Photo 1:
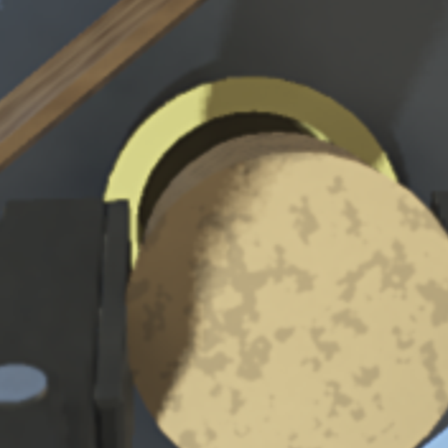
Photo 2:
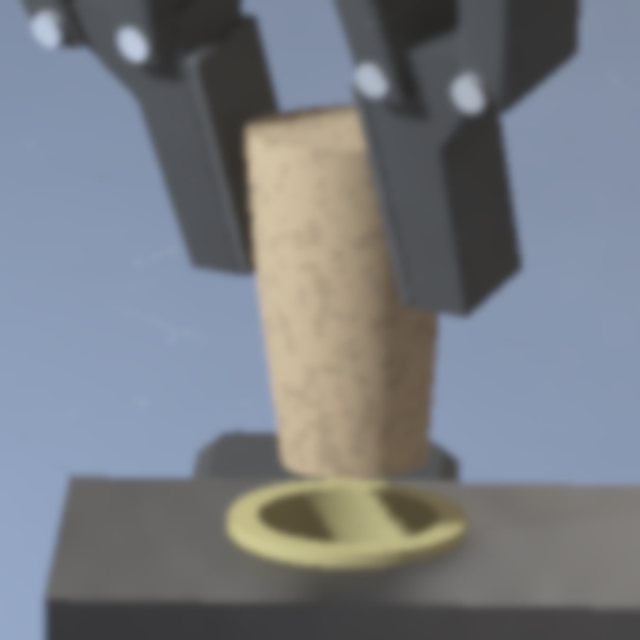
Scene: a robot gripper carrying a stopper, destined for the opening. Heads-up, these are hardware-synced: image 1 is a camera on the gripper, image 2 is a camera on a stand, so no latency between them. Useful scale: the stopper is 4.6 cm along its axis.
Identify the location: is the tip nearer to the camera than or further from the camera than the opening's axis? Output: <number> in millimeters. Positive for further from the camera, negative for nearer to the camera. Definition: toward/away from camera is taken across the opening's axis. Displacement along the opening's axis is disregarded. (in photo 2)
0.3
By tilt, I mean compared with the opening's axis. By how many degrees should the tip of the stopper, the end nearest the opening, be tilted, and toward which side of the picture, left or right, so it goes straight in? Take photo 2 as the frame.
2° to the left
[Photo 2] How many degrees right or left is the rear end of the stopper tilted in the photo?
2° left.
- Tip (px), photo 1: (263, 230)
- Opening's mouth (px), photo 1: (252, 227)
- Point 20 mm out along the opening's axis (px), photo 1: (268, 253)
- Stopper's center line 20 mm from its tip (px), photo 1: (275, 264)
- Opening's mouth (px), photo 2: (348, 515)
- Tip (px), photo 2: (355, 457)
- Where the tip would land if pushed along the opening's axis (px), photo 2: (354, 514)
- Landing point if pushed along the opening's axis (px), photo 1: (256, 220)
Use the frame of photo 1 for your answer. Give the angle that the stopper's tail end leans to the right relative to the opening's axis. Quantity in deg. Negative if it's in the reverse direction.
-2
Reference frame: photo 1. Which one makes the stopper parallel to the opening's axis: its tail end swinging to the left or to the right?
Right
